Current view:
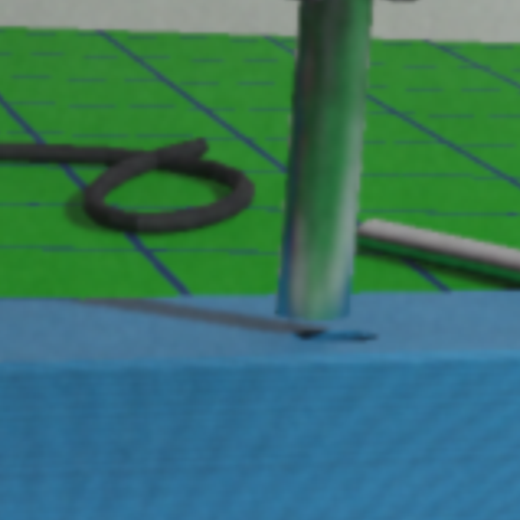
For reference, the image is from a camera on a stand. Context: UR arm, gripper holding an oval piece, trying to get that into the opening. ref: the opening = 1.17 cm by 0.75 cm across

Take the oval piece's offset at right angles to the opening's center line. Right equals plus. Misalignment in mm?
-3.4 mm
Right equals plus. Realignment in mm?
3.4 mm
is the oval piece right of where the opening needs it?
no
